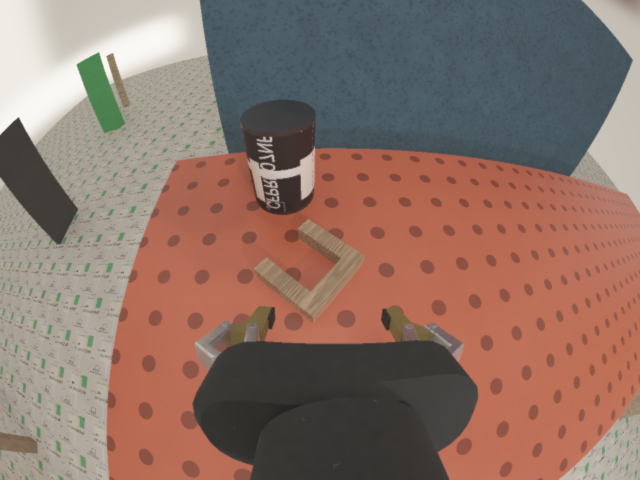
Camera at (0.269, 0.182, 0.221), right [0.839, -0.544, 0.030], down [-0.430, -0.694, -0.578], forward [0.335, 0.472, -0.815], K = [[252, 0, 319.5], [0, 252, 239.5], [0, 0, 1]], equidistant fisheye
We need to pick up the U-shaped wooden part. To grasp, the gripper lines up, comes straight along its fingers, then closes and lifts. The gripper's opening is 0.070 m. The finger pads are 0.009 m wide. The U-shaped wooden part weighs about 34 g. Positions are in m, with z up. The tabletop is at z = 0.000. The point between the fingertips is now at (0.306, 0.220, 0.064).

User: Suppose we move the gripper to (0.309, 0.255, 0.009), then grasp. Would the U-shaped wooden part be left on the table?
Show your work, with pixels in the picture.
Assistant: Open fingertips: (267, 299) and (344, 301)
Their height above the table: 0.009 m
Way in: clear.
The fingers overlap it by 0.017 m from their tips.
They meet a corner or a slope.
That's too steep for friction to hold.
Answer: Yes

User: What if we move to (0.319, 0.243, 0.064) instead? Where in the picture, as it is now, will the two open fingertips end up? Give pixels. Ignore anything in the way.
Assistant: (275, 276) and (374, 278)

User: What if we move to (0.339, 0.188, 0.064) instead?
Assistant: (344, 327) and (443, 322)

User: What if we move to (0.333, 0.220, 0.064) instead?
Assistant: (309, 294) and (408, 293)

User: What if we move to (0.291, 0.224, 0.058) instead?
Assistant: (253, 320) and (357, 323)
